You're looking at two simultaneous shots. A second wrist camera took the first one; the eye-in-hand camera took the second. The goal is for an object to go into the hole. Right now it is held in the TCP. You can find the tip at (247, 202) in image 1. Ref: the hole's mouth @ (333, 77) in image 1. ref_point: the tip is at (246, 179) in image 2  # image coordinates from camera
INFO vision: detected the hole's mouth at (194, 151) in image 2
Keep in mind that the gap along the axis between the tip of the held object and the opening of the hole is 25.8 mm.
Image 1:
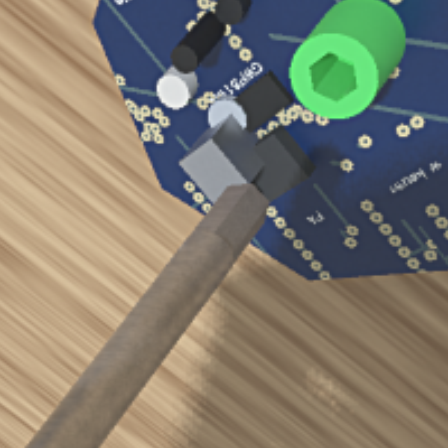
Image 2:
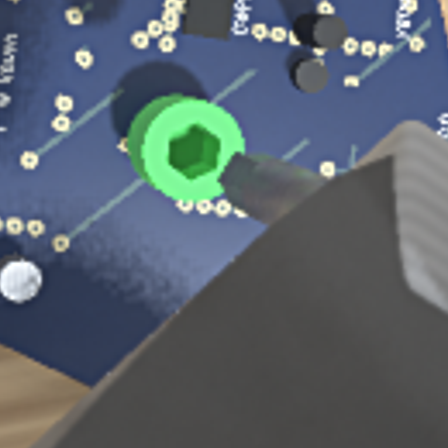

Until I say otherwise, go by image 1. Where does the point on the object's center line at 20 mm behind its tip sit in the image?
(167, 308)
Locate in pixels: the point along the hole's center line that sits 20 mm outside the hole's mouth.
(263, 169)
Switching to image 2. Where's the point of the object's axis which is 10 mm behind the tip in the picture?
(274, 192)
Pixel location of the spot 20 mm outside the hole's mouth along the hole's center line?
(240, 171)
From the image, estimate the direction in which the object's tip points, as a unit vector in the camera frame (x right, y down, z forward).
[-0.42, -0.16, 0.89]
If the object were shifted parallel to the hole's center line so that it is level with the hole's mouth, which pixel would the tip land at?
(186, 152)
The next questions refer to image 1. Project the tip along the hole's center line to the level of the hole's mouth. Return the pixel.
(338, 81)
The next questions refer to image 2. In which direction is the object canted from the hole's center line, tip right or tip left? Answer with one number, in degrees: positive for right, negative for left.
0.0
